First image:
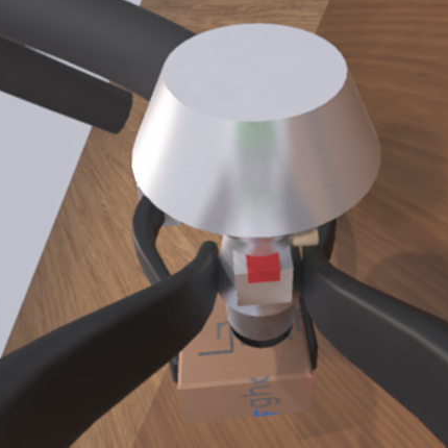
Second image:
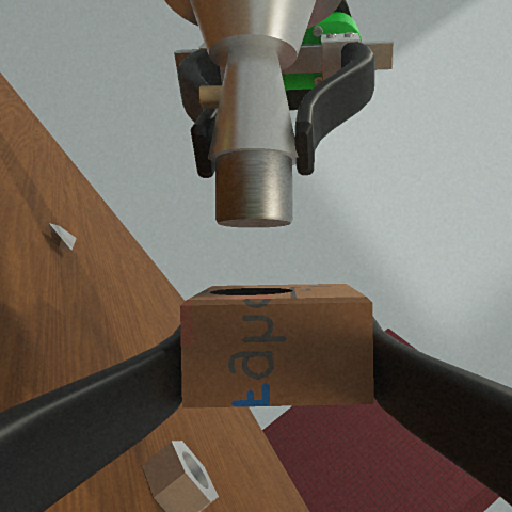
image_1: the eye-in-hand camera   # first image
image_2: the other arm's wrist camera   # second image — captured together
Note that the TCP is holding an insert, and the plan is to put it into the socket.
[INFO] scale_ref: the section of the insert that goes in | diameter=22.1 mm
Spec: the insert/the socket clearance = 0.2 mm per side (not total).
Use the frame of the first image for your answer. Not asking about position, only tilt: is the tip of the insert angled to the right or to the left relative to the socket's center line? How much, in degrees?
0°

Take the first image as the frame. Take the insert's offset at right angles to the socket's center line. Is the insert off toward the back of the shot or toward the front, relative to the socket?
Toward the front

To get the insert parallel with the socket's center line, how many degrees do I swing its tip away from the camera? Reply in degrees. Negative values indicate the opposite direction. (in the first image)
-5

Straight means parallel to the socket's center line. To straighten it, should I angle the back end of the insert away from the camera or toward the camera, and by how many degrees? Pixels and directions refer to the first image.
Away from the camera, 5 degrees
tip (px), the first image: (261, 310)
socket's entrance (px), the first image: (261, 320)
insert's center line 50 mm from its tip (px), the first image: (258, 201)
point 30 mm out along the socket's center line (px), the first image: (260, 264)
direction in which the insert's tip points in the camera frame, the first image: [0.01, 0.70, 0.71]
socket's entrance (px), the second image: (251, 291)
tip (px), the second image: (254, 223)
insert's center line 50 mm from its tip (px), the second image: (253, 53)
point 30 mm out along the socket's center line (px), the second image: (249, 179)
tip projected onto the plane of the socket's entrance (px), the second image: (255, 288)
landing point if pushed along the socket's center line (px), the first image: (262, 343)
